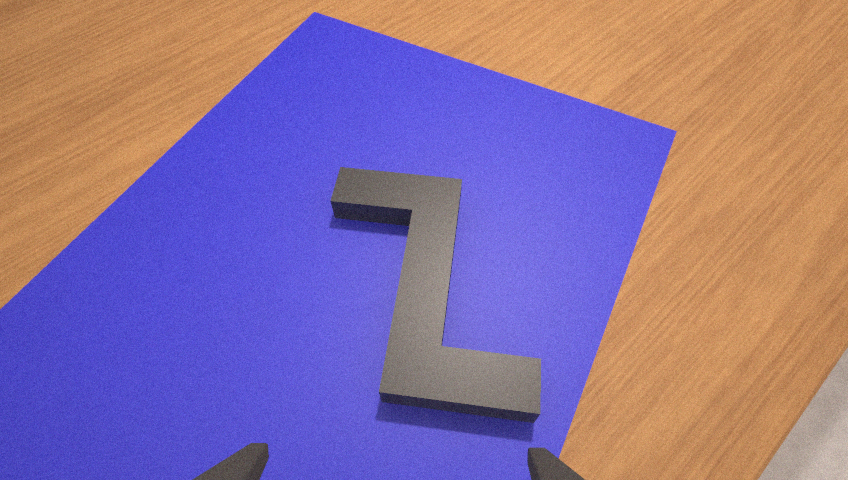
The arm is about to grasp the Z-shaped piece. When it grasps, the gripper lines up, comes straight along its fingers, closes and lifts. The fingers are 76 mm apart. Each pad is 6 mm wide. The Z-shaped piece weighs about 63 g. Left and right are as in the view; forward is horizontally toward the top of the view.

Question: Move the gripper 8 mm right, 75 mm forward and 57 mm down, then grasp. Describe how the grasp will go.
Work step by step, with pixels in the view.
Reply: Open fingertips: (343, 302) and (506, 304)
Their height above the table: 7 mm
Way in: clear.
The fingers overlap it by 15 mm from their tips.
Width at the pads: 24 mm
Once gripped, the pads press on it about 5° from head-on.
Weight: about 63 g
Center of mass: (425, 279)
The pads can hold that.
Answer: It's held firmly, and lifts cleanly.

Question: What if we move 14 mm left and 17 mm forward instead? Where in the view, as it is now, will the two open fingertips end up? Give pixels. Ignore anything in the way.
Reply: (231, 393) and (474, 396)
